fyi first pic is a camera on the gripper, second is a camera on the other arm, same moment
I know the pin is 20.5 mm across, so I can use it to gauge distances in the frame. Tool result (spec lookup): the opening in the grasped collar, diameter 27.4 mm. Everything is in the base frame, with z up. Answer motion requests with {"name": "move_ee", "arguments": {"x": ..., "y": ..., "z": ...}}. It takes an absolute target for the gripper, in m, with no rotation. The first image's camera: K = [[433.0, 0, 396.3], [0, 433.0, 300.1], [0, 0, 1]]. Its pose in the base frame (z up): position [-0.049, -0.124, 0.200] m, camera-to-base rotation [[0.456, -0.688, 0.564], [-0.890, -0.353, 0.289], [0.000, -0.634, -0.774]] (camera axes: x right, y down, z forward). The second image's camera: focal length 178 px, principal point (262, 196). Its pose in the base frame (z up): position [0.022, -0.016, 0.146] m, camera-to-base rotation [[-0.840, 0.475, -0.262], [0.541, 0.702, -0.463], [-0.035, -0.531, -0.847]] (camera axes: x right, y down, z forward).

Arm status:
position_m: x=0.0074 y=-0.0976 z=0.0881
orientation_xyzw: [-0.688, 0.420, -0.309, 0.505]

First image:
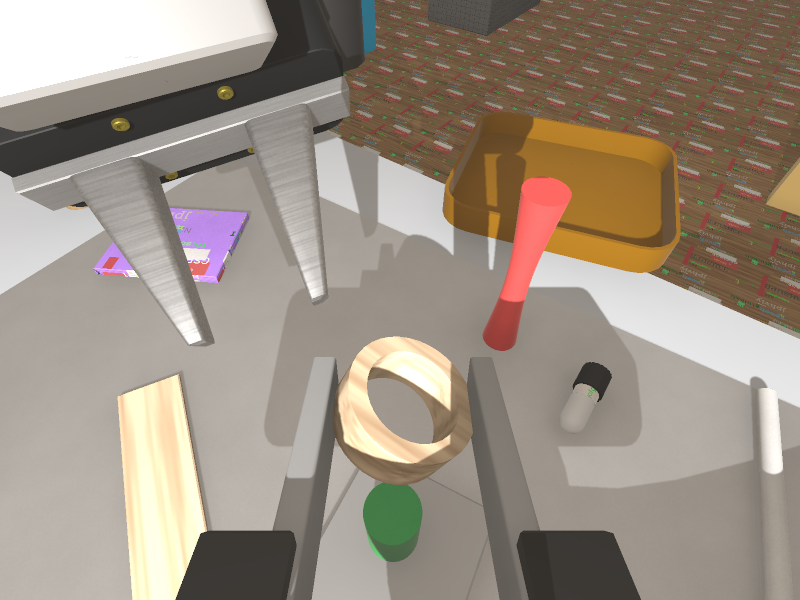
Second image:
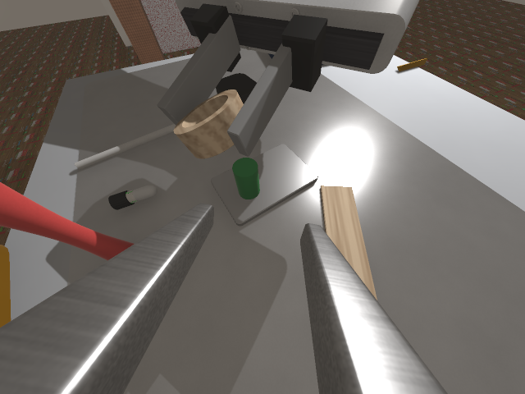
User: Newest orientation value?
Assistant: [-0.688, 0.420, -0.309, 0.505]

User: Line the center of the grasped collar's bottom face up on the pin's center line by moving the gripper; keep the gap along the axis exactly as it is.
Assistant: {"name": "move_ee", "arguments": {"x": -0.0062, "y": -0.1046, "z": 0.0881}}
